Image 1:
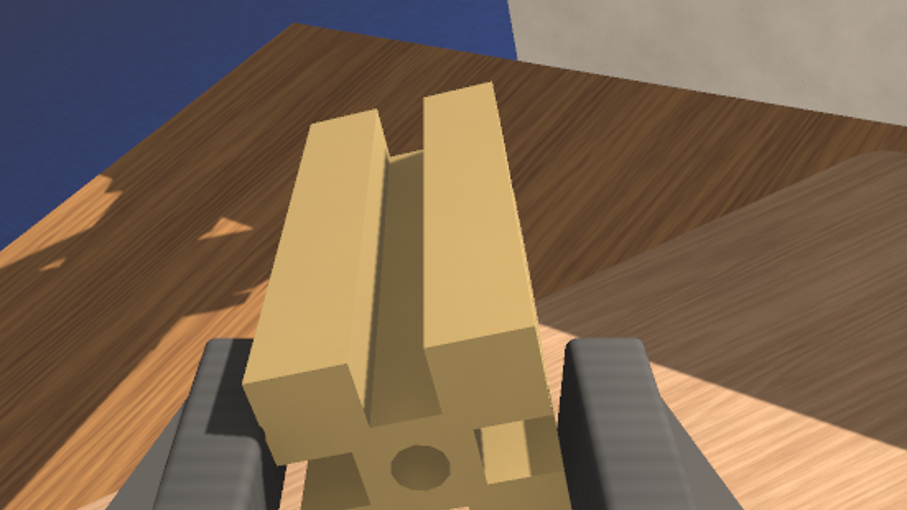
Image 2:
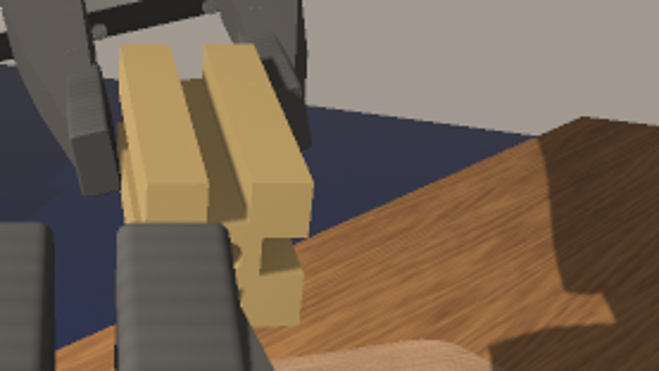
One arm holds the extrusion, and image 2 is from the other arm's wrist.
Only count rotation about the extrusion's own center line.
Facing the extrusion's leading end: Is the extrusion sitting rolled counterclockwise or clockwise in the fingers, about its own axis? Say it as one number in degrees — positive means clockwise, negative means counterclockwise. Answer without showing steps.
13
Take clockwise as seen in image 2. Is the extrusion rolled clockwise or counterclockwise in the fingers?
clockwise
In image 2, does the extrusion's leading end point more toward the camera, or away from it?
toward
